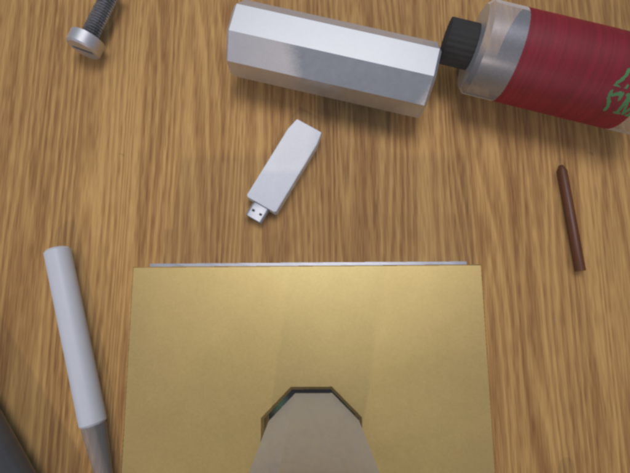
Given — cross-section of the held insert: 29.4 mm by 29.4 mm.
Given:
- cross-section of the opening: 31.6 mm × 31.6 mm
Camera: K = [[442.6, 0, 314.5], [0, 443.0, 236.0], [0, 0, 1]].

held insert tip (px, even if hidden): [313, 439]
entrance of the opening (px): [311, 439]
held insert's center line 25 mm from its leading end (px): [314, 467]
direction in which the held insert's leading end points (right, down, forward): [0.00, 0.15, 0.99]
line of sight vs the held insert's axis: 16 degrees
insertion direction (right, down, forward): [0.00, 0.16, 0.99]
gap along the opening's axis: 2 mm
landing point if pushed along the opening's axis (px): [313, 437]
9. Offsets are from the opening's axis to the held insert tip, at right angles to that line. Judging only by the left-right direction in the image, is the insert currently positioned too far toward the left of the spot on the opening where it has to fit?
No
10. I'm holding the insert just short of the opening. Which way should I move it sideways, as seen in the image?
Left.
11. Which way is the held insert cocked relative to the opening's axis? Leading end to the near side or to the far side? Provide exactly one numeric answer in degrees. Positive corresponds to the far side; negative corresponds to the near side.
0
